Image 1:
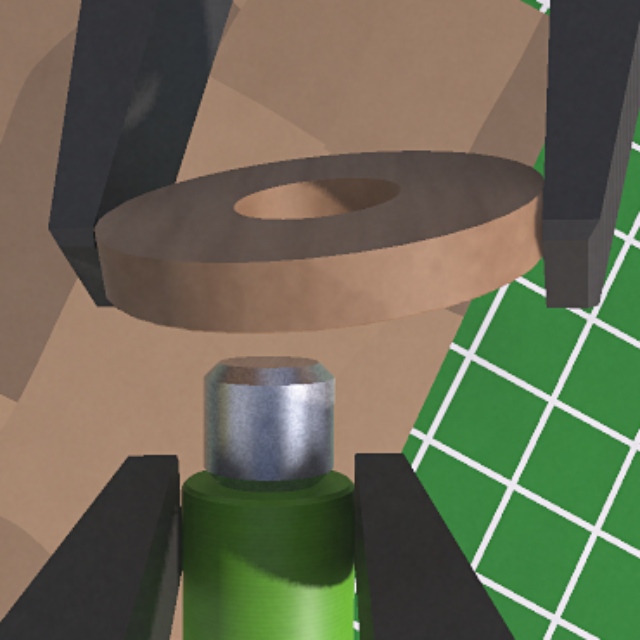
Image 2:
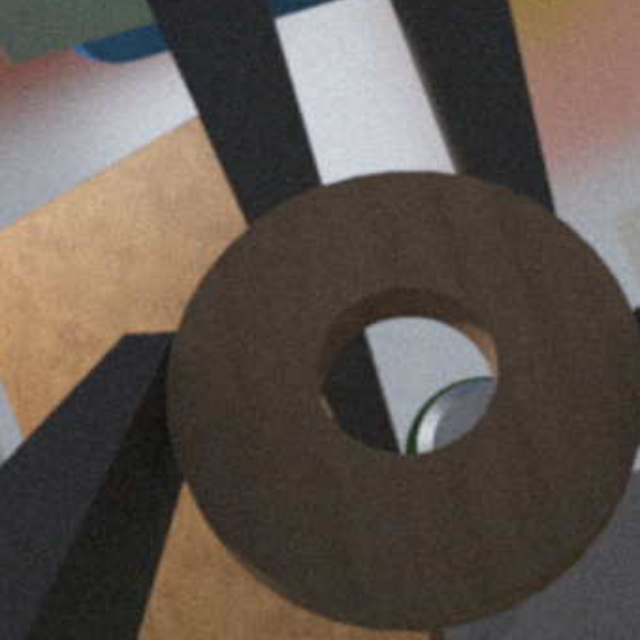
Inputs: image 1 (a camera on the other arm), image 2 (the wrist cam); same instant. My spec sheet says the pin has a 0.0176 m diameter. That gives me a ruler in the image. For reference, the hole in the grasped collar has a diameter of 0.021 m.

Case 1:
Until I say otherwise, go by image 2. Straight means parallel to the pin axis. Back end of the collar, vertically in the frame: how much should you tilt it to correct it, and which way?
16°, down
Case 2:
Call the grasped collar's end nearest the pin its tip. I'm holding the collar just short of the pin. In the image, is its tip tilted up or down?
Down
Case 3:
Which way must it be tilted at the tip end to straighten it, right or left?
right
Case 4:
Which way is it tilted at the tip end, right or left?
left
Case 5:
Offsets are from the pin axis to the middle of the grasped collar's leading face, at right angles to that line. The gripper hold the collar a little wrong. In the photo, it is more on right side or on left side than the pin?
Left side
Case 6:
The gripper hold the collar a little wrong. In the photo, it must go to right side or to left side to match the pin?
Right side
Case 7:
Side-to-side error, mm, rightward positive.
-9 mm
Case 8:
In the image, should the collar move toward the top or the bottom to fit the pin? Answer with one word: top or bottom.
bottom
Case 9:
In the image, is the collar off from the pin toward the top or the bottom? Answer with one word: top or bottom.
top
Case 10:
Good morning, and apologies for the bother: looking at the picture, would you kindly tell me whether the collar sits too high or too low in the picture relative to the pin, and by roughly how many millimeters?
Too high, by 5 mm
